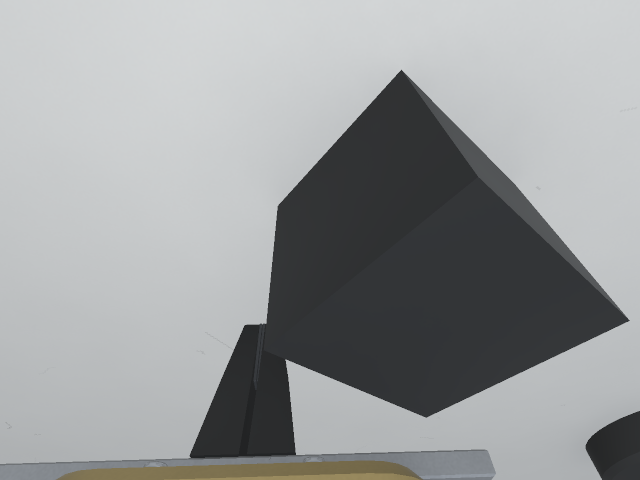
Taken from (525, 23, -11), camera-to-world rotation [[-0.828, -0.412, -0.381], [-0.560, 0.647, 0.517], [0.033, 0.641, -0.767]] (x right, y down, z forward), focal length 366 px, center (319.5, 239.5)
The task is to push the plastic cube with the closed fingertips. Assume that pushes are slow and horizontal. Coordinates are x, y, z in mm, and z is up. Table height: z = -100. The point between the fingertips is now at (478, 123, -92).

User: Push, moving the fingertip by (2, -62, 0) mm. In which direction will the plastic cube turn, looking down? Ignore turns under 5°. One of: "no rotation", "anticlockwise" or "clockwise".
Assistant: clockwise

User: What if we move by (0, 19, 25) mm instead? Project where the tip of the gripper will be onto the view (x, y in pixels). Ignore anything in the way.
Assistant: (229, 419)
